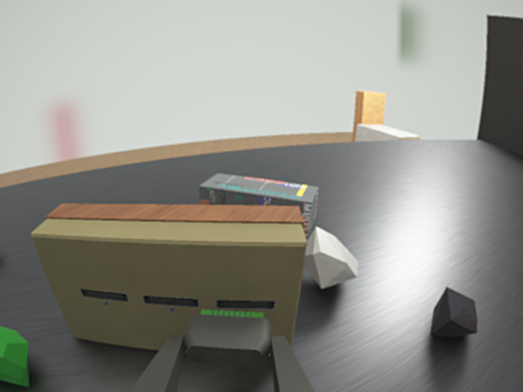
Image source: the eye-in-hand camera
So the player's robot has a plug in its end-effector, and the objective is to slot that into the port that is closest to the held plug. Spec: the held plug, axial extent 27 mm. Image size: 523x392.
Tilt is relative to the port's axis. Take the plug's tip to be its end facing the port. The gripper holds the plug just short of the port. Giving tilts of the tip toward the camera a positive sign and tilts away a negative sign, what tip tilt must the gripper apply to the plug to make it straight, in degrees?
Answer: +11°
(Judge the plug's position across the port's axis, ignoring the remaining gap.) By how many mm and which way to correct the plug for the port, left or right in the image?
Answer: 5.5 mm right
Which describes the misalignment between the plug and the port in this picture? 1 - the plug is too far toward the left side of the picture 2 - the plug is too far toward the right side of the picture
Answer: 1
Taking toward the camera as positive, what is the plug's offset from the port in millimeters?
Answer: 2.7 mm
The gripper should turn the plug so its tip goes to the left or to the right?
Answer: So the tip goes to the left.
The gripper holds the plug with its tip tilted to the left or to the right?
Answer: The tip is tilted to the right.
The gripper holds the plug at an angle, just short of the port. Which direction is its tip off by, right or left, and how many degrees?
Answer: Right, 3 degrees
